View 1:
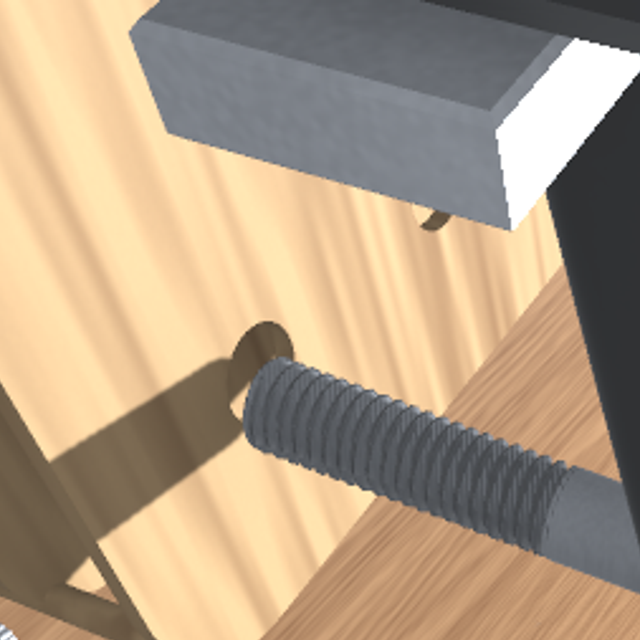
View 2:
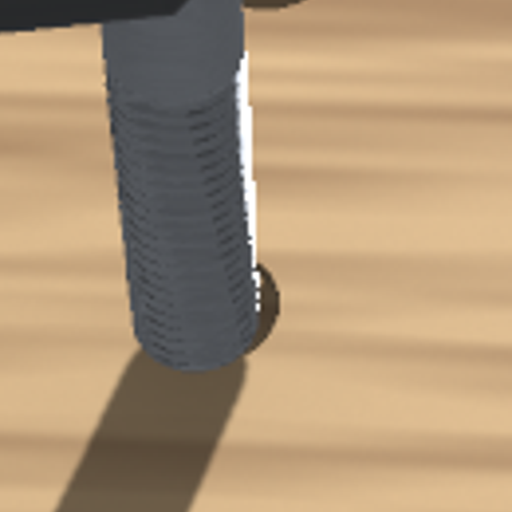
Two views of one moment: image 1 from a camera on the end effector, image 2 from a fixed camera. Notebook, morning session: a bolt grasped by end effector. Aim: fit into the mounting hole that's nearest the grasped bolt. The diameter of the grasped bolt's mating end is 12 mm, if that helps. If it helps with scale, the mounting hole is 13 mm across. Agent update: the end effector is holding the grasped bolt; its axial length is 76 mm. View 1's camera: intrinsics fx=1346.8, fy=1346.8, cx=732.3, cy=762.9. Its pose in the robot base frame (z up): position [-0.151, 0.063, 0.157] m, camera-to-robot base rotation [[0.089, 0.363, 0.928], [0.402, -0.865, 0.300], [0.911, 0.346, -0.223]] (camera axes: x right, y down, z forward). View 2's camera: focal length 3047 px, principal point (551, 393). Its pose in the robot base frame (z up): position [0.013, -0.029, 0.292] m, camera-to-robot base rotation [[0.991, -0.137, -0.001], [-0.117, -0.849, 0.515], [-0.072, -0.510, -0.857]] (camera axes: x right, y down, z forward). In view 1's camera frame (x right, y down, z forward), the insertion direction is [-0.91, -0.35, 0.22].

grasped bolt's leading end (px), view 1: (268, 402)
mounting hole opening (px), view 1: (261, 374)
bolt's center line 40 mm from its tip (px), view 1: (568, 515)
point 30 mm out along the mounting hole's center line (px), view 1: (471, 444)
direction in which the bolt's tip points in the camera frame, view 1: [-0.93, -0.36, 0.09]
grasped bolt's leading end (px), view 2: (196, 323)
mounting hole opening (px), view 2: (212, 308)
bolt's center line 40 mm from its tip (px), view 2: (173, 46)
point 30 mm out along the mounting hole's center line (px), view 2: (154, 123)
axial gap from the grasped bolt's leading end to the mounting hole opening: 3.9 mm
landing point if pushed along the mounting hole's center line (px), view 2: (203, 345)
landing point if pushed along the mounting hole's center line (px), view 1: (241, 393)

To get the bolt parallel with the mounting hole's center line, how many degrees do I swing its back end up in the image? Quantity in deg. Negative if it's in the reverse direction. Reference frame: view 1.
2

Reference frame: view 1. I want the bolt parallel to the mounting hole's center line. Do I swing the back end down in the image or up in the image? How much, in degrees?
up, 2°

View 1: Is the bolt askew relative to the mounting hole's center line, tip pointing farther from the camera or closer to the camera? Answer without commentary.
closer

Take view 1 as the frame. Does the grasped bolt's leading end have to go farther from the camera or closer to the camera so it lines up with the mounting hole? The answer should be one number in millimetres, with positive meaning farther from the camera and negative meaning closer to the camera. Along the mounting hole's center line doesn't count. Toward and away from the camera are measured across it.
2.8

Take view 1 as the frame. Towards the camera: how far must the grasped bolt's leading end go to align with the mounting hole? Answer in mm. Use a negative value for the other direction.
-2.8

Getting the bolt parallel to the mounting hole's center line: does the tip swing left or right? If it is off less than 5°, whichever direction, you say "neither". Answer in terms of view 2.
right

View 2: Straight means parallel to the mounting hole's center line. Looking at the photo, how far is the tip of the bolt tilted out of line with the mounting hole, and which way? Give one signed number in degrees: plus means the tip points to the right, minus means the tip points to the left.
-8°

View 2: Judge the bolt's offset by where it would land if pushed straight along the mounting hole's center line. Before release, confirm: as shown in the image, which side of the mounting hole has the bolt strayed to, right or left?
Left

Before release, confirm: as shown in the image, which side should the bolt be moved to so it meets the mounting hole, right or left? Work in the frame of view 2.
Right

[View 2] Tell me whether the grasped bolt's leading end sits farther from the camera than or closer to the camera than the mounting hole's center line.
closer
